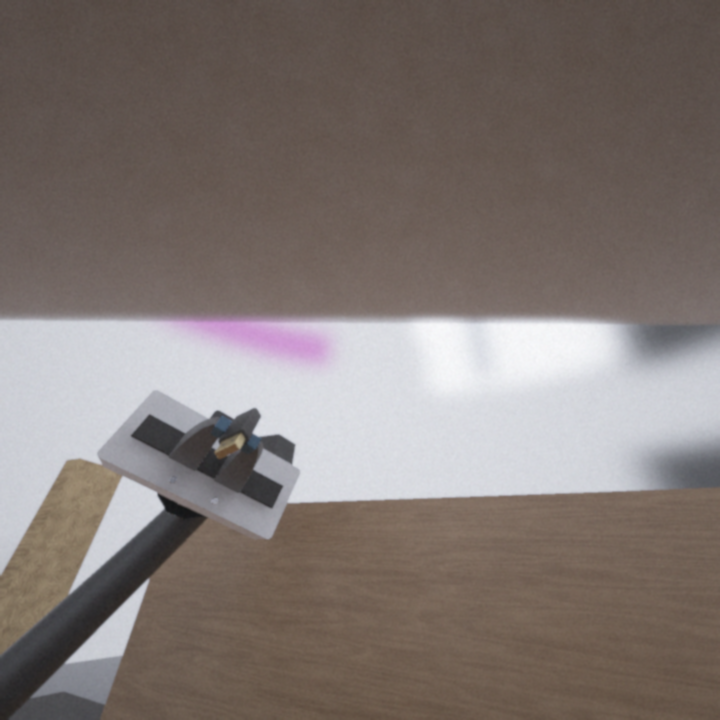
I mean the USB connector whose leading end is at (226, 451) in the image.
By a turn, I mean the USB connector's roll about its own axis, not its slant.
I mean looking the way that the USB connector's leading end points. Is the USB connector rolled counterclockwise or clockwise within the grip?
Counterclockwise
